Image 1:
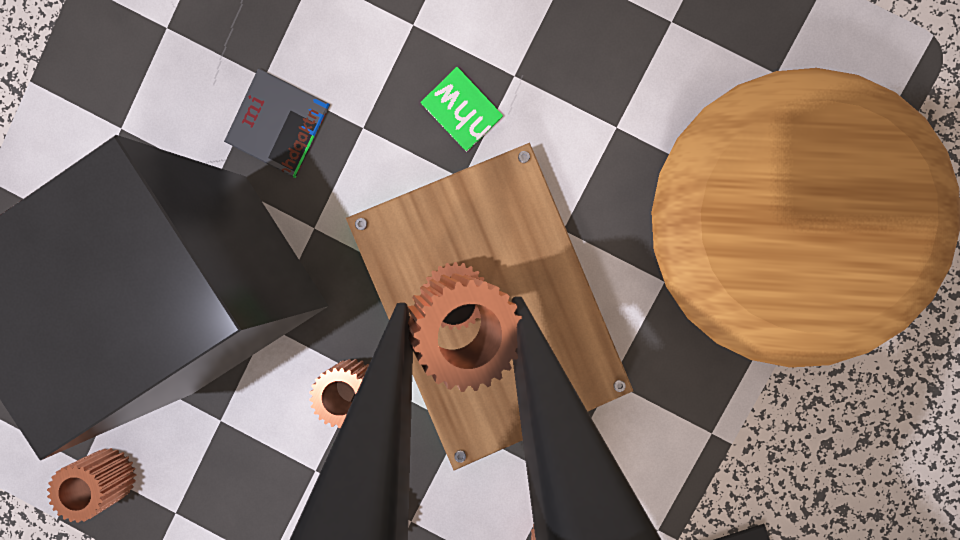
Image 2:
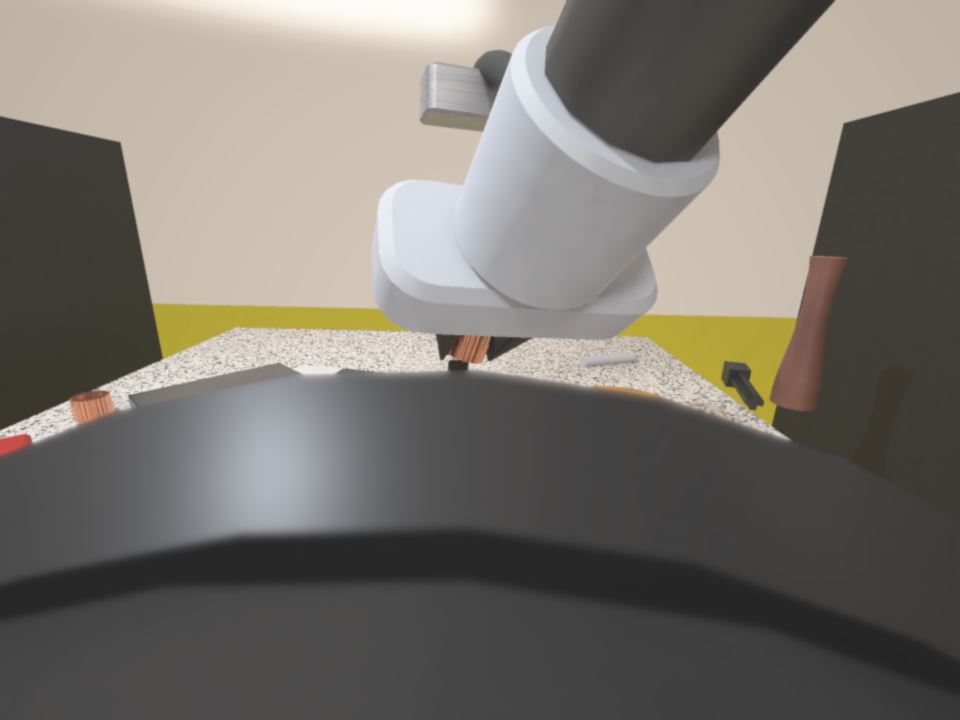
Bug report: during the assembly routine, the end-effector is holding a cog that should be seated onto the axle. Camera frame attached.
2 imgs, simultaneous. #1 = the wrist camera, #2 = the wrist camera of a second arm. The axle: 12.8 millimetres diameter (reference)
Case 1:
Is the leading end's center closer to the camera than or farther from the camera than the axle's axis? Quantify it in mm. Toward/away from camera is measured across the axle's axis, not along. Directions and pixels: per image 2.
closer, 4.7 mm

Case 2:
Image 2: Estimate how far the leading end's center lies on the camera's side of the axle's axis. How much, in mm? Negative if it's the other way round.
+4.7

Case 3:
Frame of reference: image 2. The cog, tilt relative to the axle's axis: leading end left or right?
left

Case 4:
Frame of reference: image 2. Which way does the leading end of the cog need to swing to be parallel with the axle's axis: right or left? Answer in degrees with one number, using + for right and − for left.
+13.7
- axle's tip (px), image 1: [453, 303]
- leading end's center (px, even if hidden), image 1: [453, 321]
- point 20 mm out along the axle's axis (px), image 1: [453, 307]
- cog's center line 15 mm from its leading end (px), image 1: [466, 332]
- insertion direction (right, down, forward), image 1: [-0.05, 0.00, 1.00]
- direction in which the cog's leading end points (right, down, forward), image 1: [-0.27, -0.09, 0.96]
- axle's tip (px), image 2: [458, 361]
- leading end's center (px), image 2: [461, 354]
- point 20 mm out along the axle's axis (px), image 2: [461, 330]
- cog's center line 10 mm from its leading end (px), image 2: [466, 339]
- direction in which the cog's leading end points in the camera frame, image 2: [-0.33, 0.91, 0.25]
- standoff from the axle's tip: 5.9 mm
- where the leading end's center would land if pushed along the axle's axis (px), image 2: [460, 364]
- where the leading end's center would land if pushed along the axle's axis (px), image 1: [453, 319]

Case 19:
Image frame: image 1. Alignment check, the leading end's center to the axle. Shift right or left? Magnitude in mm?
0.0 mm
